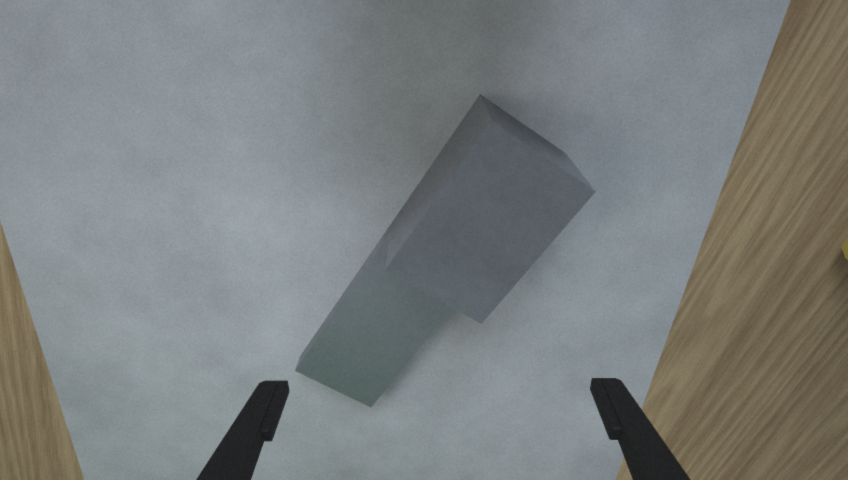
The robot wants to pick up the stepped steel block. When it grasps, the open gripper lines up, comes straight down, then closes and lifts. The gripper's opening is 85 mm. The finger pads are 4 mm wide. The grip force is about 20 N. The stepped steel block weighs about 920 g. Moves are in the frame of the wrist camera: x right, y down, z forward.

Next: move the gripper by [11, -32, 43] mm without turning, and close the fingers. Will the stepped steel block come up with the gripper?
No
